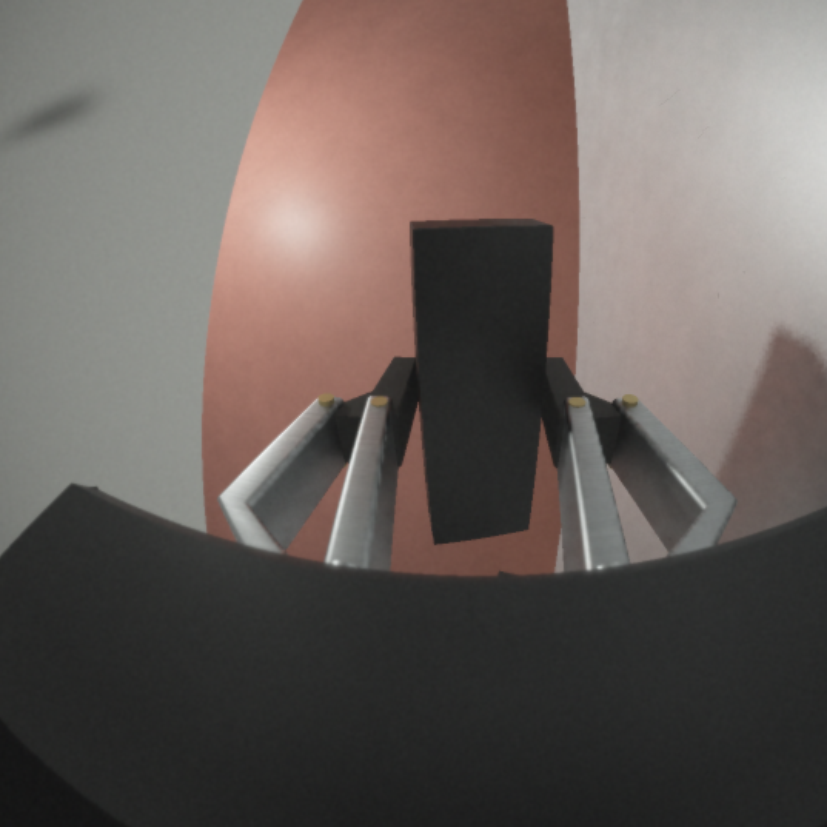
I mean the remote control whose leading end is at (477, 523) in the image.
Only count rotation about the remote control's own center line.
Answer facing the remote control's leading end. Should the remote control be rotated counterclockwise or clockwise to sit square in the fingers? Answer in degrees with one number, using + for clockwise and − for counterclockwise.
-12.4
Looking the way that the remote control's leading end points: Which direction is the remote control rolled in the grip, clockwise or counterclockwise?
counterclockwise
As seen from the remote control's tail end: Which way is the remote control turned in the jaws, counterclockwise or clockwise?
counterclockwise
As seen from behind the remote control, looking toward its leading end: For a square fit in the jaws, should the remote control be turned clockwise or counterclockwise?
clockwise
